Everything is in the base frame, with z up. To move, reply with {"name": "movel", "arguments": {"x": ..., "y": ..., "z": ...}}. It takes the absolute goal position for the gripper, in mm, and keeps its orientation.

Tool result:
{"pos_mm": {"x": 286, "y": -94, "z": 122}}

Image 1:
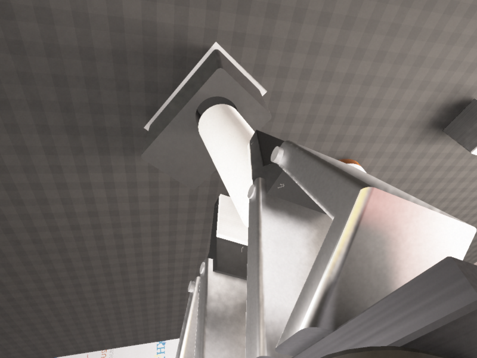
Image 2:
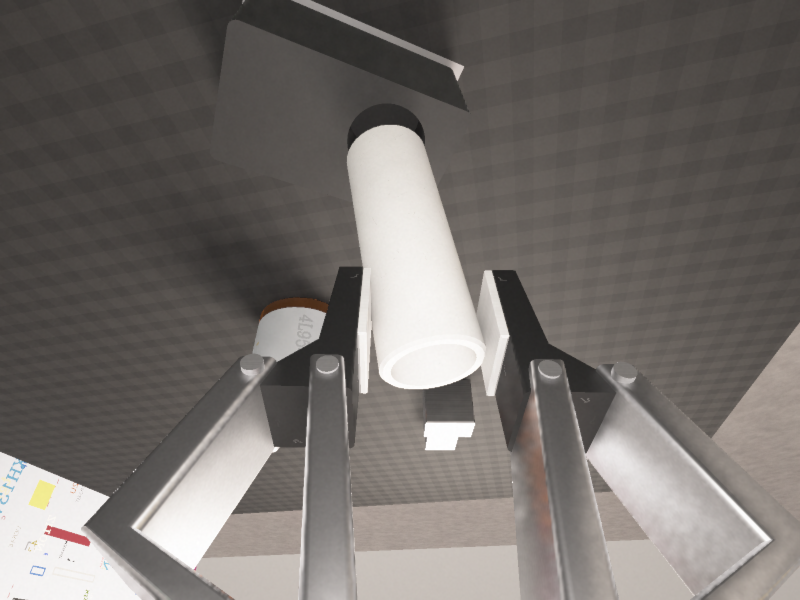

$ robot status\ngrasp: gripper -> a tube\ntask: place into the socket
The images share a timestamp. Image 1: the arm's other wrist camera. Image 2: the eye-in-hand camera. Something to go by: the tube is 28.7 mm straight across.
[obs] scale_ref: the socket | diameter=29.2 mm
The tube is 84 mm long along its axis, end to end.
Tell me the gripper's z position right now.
122 mm
